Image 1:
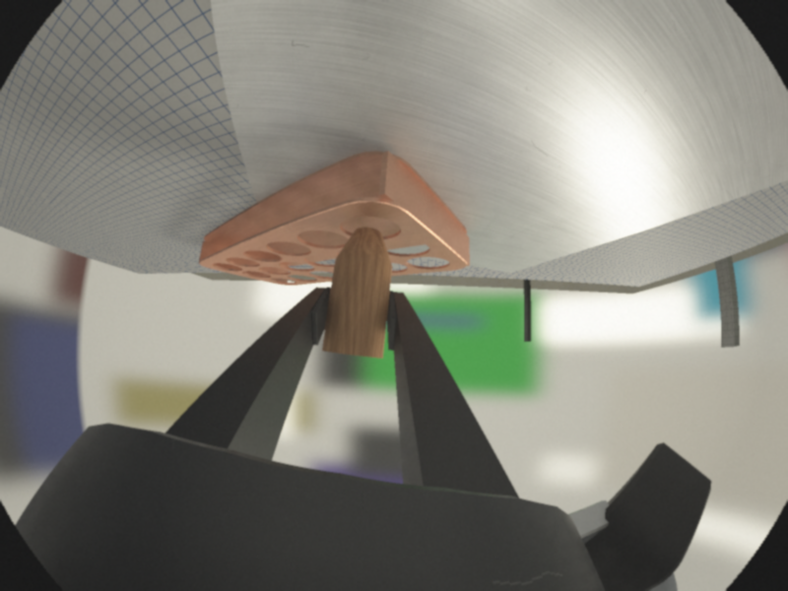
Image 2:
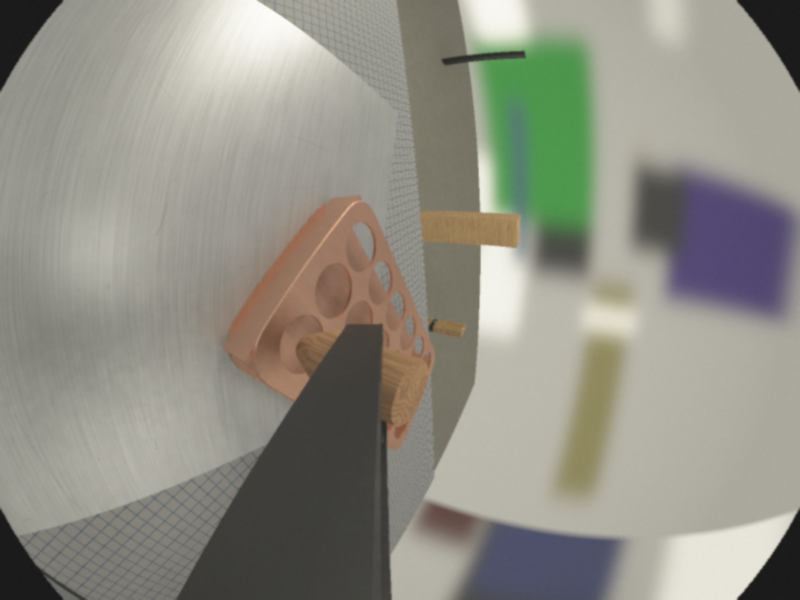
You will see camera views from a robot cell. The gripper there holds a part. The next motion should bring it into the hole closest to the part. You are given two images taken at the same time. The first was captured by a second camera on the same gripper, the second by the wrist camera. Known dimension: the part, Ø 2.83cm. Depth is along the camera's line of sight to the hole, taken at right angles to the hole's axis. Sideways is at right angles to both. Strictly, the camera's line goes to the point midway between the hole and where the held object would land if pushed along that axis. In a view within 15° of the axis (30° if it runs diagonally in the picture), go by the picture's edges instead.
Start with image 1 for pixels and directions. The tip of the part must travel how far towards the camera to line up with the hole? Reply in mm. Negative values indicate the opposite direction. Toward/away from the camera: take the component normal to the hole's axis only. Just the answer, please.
-1

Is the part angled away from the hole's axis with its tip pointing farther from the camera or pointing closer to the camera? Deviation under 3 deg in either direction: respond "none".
Farther

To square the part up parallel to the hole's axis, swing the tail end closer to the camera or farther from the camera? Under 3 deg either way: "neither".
Farther

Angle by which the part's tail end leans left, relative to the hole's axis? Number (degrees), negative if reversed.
3

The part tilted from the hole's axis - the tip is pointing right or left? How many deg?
Right, 3 deg
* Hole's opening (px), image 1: (370, 229)
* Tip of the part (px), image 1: (368, 233)
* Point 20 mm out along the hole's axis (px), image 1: (367, 266)
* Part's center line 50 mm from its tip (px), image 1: (355, 331)
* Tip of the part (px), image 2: (306, 348)
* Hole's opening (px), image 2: (303, 344)
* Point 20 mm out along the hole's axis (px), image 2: (332, 354)
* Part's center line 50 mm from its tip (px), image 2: (388, 384)
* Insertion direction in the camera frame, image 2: [-0.88, -0.13, 0.45]
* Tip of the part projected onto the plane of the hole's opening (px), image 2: (302, 346)
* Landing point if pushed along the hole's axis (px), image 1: (368, 228)
